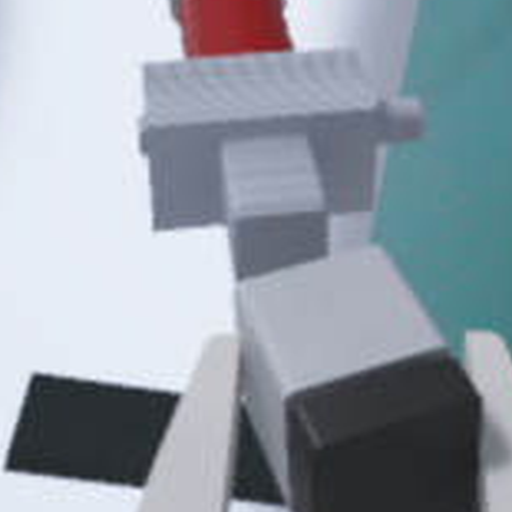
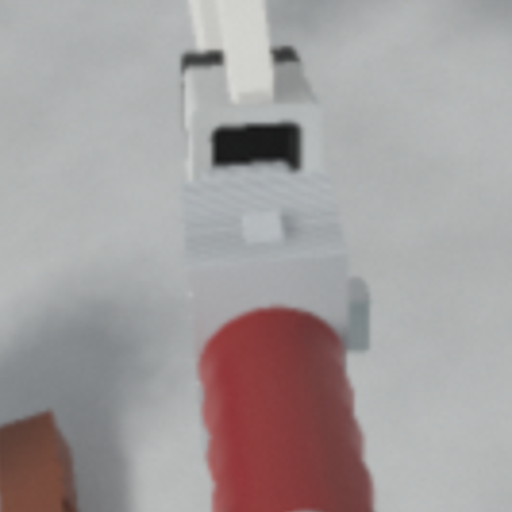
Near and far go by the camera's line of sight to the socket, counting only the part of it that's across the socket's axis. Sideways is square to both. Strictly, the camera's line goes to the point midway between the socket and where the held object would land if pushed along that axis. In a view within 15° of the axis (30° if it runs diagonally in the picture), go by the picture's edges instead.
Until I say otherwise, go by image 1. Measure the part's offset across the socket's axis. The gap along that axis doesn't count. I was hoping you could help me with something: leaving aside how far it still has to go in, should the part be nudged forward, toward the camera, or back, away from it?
back
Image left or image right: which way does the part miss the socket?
Image right
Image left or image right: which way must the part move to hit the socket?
Image left
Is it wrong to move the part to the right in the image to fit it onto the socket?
Yes
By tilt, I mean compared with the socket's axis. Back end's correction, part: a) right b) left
b
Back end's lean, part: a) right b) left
a
